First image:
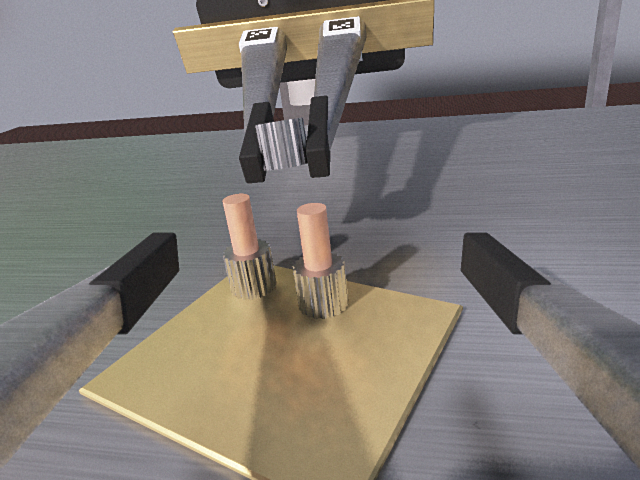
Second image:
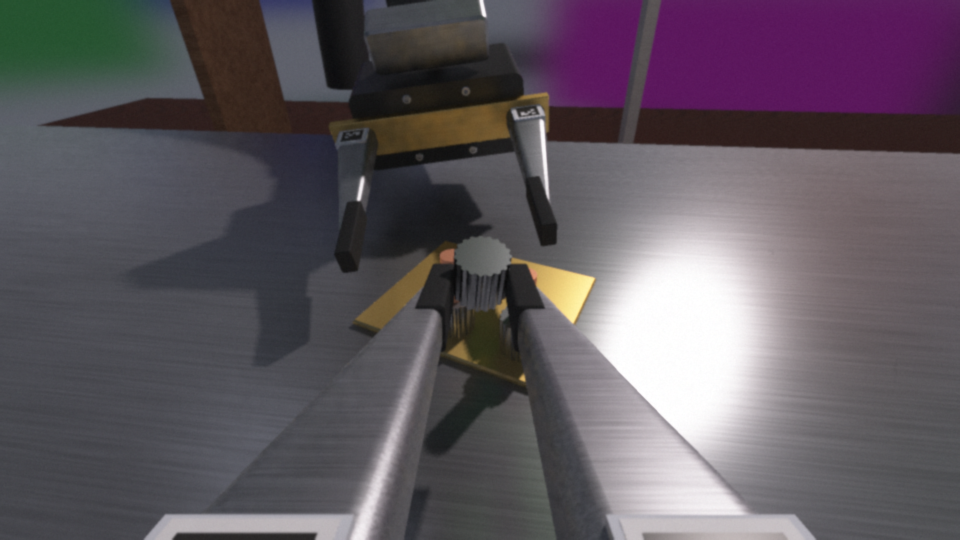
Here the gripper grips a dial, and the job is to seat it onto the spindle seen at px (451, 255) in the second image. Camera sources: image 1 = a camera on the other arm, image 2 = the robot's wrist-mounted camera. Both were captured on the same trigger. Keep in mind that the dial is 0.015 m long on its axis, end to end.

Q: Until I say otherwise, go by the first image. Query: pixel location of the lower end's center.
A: [287, 166]
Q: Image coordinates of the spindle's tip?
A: [311, 208]
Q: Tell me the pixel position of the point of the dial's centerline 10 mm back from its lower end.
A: [281, 136]
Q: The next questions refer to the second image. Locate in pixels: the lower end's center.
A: [479, 290]
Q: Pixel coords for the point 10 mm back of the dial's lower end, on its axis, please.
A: [481, 267]
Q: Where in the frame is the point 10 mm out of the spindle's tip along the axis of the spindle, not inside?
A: [450, 230]
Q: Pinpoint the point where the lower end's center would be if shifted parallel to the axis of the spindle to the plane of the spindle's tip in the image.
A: [479, 302]
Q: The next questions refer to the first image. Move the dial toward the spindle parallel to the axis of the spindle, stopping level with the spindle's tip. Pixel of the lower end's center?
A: [288, 178]
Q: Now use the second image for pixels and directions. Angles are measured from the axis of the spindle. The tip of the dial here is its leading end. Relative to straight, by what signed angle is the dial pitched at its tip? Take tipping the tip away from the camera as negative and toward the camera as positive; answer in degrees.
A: -13°
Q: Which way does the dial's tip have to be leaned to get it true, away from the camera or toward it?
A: Toward
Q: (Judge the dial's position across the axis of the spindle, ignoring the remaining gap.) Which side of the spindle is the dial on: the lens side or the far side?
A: the lens side
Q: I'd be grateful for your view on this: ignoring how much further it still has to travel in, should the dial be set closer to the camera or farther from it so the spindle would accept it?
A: farther
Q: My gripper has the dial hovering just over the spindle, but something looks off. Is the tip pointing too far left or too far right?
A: Too far left.
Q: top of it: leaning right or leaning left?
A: right
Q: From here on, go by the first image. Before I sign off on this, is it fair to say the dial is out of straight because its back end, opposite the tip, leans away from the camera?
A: Yes
